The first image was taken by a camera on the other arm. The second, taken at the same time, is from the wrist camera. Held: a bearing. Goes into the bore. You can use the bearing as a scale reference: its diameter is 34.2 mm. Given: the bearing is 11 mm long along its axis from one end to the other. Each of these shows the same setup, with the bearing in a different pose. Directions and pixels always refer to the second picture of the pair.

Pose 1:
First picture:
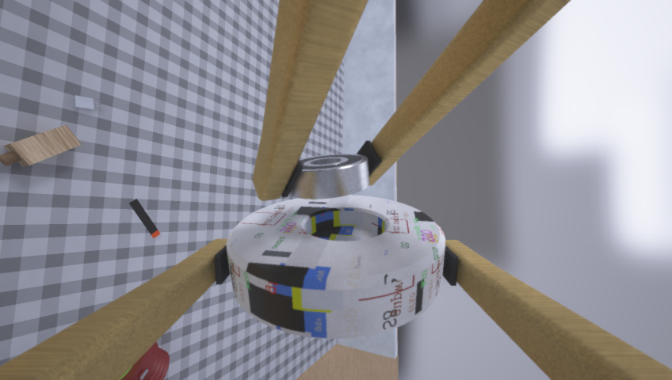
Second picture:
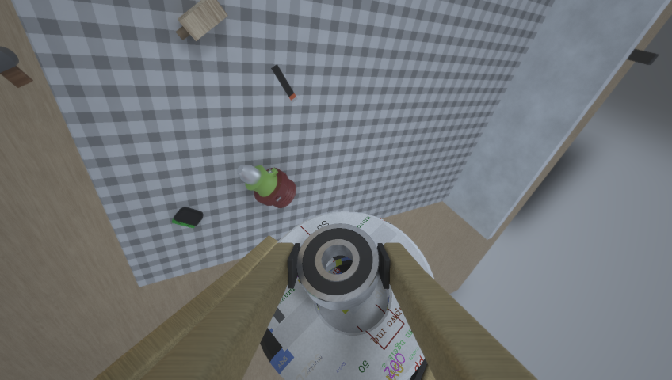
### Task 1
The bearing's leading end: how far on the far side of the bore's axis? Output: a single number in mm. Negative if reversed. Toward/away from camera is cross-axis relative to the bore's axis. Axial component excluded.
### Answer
5.3
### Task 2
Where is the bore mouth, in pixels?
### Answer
(351, 291)
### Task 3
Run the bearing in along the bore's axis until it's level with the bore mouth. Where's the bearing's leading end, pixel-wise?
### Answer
(341, 280)

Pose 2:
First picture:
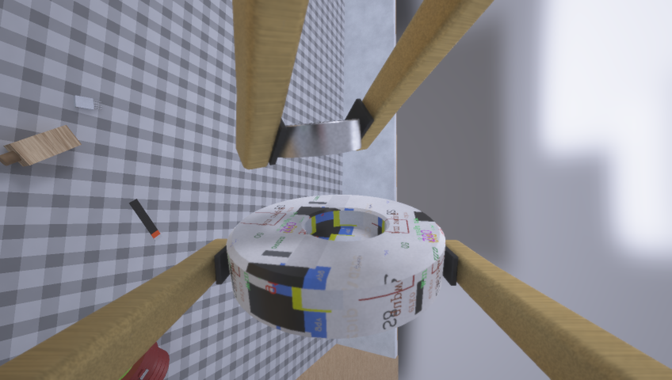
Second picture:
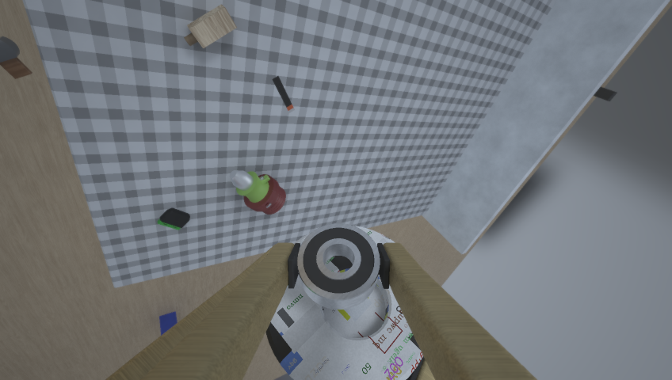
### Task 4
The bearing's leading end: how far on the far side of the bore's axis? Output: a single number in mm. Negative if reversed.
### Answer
1.3
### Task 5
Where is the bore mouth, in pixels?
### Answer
(355, 299)
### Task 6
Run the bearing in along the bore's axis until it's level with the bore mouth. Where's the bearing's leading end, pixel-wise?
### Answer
(335, 291)

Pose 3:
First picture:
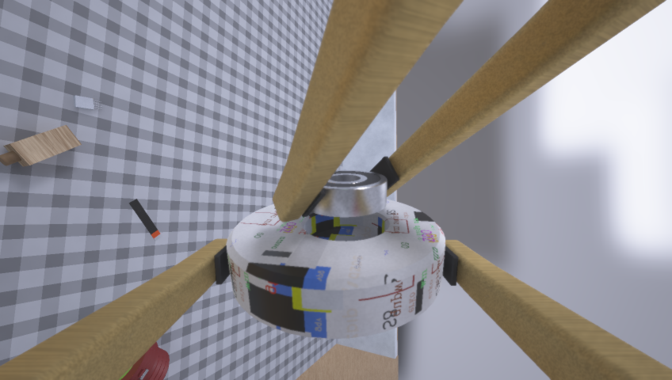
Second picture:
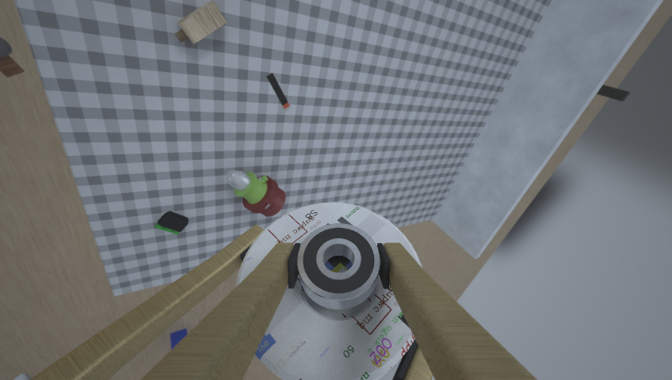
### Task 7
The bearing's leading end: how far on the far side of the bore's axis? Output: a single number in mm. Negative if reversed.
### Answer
0.0
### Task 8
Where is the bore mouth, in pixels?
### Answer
(338, 277)
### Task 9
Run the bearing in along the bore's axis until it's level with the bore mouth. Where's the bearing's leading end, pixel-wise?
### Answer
(338, 277)

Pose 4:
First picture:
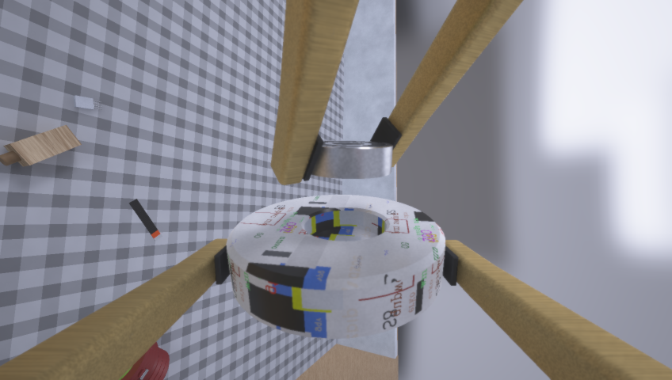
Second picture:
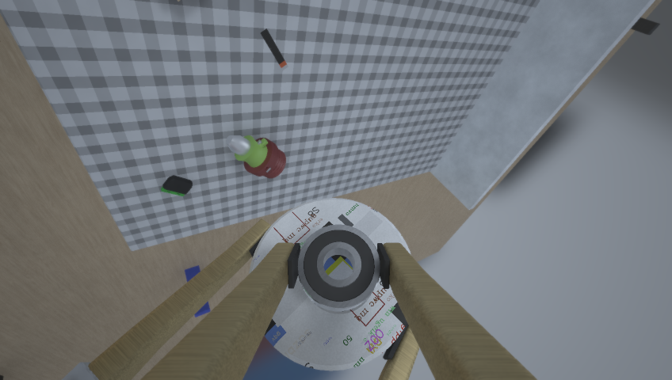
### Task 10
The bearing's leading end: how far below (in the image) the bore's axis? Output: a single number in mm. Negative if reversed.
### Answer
2.5
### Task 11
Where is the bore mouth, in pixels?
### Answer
(339, 274)
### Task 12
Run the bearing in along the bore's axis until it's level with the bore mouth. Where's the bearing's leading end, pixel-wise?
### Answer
(338, 279)
